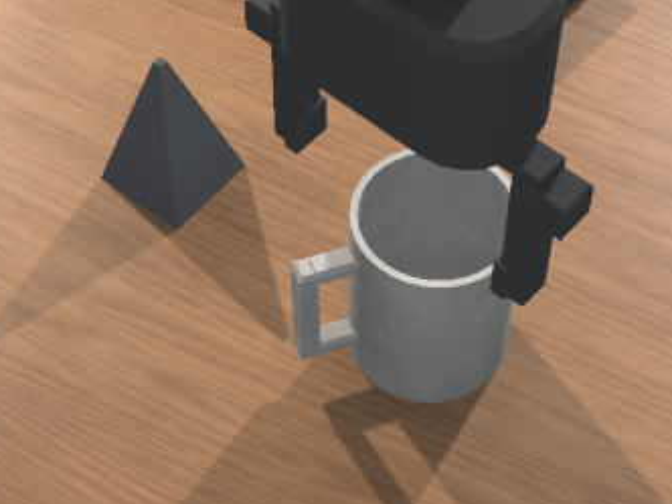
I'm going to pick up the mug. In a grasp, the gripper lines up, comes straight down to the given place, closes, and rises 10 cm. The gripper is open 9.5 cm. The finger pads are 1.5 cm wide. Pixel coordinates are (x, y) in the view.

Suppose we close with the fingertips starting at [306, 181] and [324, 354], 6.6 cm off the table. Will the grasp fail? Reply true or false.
false
